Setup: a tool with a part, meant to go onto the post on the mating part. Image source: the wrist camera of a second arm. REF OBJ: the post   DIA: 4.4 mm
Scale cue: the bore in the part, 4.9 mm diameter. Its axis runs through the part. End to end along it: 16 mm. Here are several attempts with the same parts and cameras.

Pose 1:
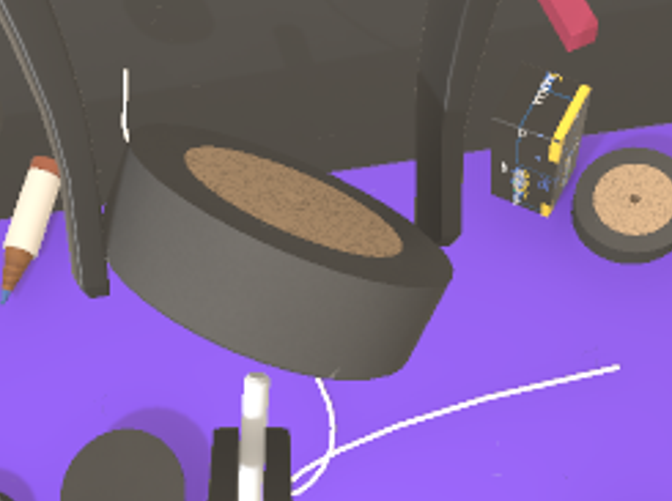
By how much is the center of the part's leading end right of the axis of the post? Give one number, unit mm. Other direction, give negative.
-1.1
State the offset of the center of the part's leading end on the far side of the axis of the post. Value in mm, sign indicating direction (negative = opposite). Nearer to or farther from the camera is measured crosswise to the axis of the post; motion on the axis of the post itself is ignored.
-0.4
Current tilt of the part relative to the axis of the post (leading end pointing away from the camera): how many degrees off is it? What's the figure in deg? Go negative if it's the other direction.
4
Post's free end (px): (257, 375)
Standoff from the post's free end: 15.7 mm

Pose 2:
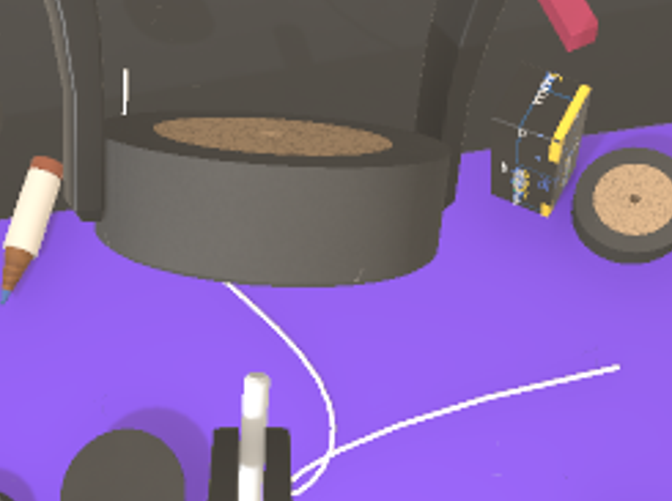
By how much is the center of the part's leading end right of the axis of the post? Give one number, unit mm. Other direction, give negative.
0.0
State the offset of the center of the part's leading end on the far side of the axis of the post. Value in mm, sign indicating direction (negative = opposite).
0.0
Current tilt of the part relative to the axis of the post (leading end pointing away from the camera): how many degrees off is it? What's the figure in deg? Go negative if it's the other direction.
0
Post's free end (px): (257, 375)
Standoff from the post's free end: 24.3 mm

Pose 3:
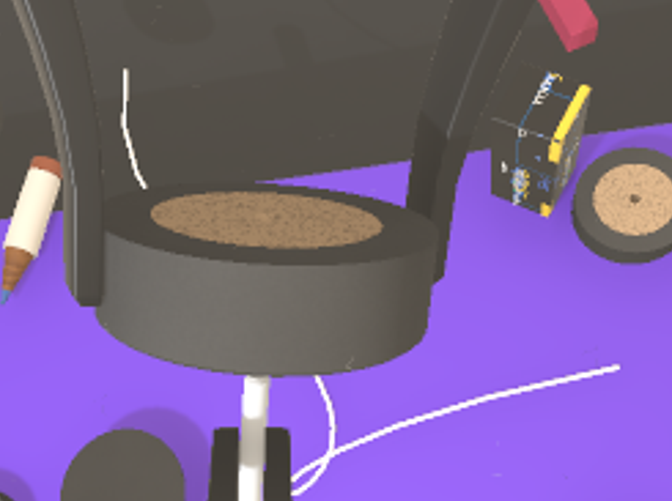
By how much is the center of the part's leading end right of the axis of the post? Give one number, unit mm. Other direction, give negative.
-0.1
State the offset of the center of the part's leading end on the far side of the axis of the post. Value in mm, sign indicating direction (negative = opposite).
-0.1
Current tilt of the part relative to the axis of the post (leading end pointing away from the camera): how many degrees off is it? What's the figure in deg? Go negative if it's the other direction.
0
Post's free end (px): (257, 375)
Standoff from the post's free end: 11.3 mm

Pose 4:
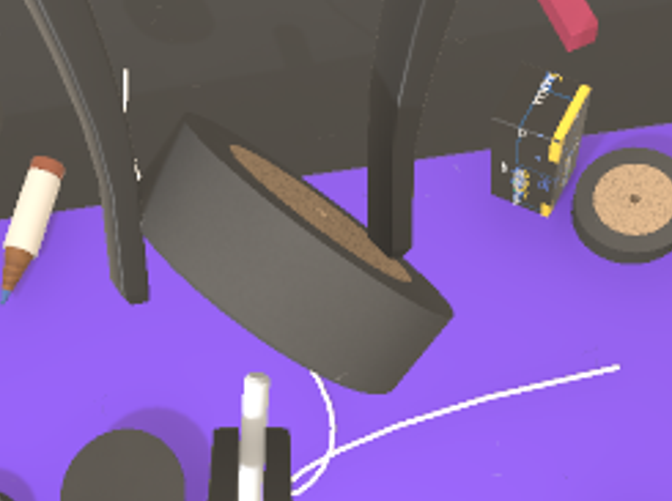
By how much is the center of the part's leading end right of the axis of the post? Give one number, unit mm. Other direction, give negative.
0.1
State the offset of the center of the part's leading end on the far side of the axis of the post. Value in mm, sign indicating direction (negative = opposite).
3.0
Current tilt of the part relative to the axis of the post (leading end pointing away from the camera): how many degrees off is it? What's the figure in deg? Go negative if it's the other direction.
-3
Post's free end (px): (257, 375)
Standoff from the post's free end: 14.2 mm

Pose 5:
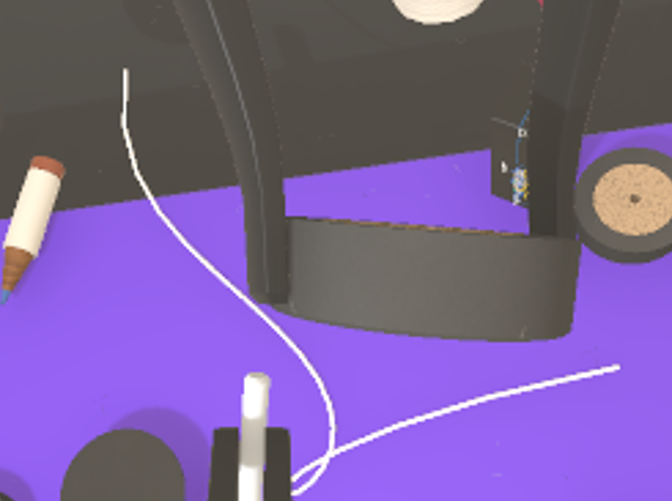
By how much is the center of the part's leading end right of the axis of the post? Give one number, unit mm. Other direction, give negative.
26.5
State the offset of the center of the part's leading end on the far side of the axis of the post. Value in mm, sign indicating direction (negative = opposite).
16.8
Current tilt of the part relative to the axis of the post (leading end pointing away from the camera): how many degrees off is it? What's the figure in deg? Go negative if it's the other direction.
-12
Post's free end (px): (257, 375)
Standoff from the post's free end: 7.4 mm

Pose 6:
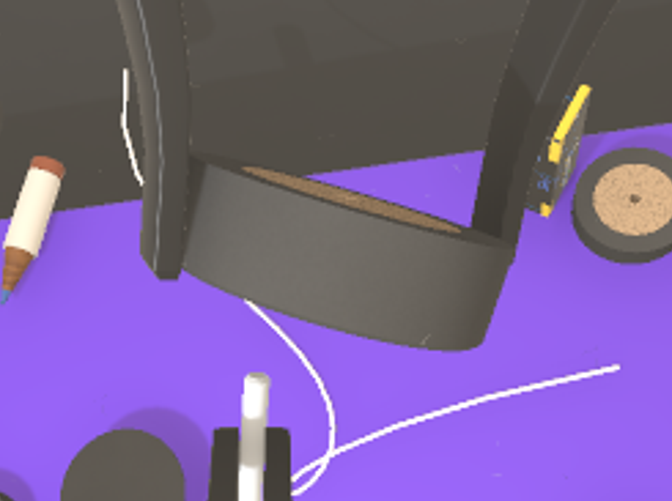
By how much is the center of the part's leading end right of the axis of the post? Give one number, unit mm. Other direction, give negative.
9.7
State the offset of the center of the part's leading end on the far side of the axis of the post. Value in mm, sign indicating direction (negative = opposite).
1.7
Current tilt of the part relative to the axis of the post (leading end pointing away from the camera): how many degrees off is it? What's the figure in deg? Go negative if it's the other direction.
-8
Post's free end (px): (257, 375)
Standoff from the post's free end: 14.9 mm

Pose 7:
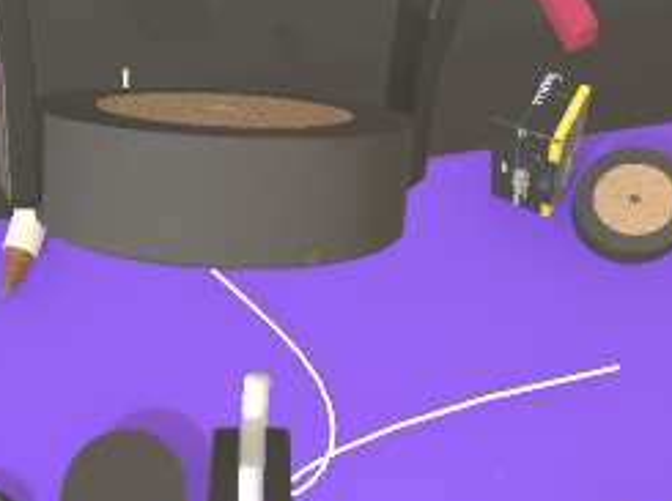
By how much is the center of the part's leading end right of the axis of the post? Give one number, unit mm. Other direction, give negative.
-7.1
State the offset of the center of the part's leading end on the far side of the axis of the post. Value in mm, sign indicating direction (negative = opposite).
-7.8
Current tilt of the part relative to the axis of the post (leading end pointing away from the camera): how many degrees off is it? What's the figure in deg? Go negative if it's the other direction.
0
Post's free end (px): (257, 375)
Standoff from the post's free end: 28.7 mm
